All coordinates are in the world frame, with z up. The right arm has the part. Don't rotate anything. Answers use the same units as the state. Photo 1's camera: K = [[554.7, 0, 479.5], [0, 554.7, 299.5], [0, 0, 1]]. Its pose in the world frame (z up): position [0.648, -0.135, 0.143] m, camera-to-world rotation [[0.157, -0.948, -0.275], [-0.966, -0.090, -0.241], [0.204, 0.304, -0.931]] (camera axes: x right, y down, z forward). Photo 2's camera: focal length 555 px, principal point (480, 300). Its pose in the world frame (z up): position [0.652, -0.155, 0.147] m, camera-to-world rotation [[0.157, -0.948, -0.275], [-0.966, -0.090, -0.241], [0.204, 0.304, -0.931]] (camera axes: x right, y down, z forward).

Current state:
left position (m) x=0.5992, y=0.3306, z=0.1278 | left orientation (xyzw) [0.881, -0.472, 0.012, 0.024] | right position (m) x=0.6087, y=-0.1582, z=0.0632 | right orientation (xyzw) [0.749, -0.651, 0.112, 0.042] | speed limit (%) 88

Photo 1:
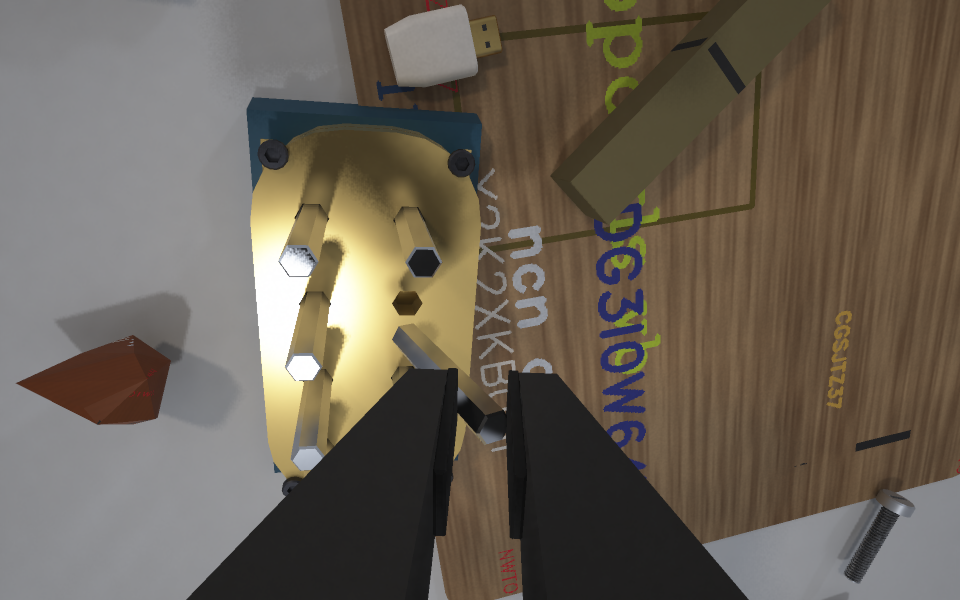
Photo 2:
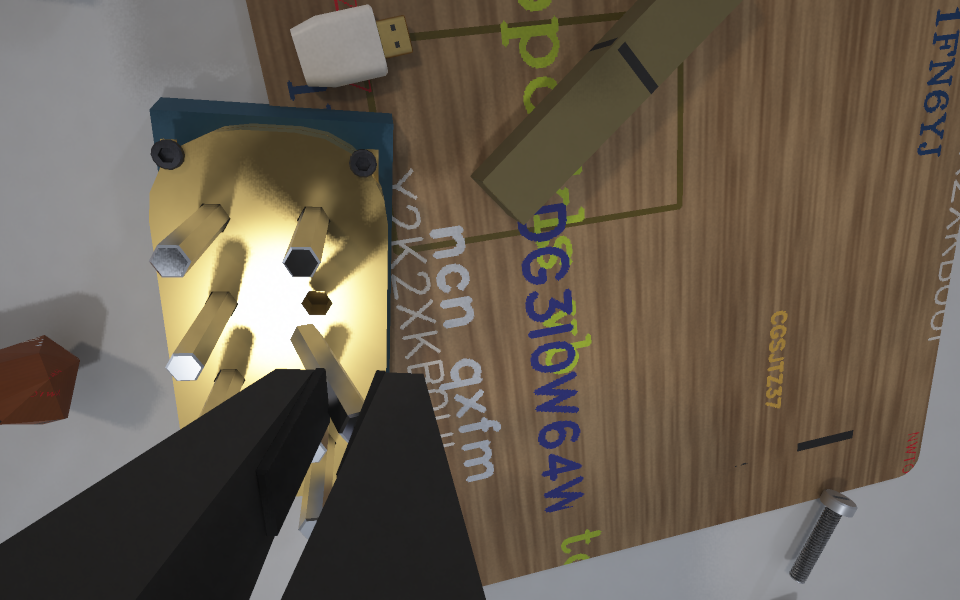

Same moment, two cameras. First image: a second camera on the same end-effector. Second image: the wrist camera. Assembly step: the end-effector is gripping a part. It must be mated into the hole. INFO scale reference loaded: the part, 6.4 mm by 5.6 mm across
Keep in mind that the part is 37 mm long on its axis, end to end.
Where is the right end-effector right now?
x=0.6087, y=-0.1582, z=0.0632
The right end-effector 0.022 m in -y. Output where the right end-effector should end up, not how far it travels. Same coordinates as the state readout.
x=0.6087, y=-0.1802, z=0.0632
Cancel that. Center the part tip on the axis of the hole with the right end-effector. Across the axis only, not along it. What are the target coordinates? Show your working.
Now at x=0.6087, y=-0.1582, z=0.0632
Move by x=0.0016, y=-0.0013, z=0.0001
x: 0.6087 + 0.0016 = 0.6103
y: -0.1582 - 0.0013 = -0.1595
z: 0.0632 + 0.0001 = 0.0633
=> x=0.6103, y=-0.1595, z=0.0633
